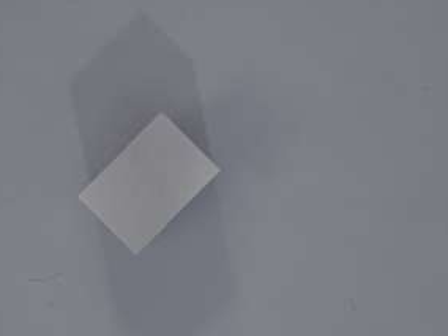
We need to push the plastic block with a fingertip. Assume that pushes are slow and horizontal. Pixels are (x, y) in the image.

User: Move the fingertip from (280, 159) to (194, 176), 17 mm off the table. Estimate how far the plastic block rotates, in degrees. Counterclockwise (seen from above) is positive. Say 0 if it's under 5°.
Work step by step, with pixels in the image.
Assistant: In the image, it goes mostly left.
The center of mass is at (151, 184).
The push's line passes through the center of mass.
Pushing left, through the center of mass, slides it with almost no turn.
Answer: 0
